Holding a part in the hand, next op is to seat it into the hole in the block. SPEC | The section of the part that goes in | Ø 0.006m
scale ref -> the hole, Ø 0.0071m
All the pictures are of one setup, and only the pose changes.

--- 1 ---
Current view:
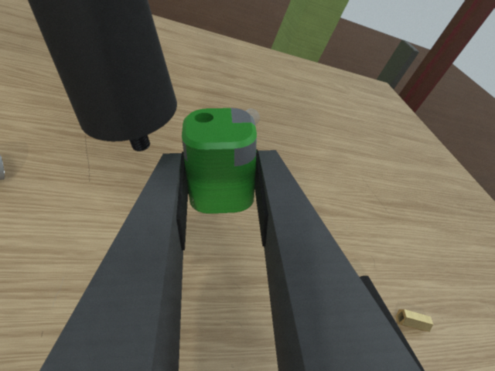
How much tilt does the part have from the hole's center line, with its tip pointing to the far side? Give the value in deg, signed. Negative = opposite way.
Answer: 5
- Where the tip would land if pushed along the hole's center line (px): [142, 150]
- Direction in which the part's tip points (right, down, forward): [0.05, 0.67, 0.74]

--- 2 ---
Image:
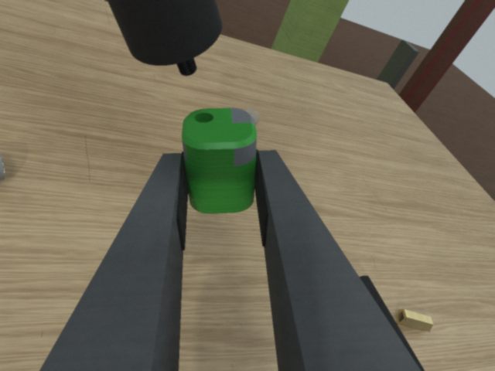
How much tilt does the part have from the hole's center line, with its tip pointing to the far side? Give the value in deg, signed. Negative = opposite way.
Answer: 15
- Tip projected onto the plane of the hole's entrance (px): [193, 122]
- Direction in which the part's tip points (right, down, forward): [0.15, 0.52, 0.84]

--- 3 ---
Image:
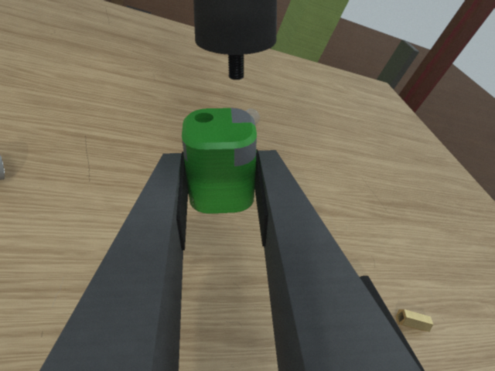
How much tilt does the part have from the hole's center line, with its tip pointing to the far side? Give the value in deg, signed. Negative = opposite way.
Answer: -1
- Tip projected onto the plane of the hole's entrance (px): [236, 101]
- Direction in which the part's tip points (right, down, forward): [-0.01, 0.75, 0.66]

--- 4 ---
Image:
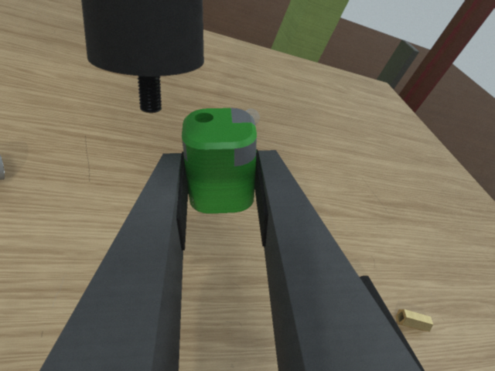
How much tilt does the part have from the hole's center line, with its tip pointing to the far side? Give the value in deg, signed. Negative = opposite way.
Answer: -6
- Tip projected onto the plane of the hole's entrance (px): [160, 164]
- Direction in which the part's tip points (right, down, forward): [-0.09, 0.81, 0.58]
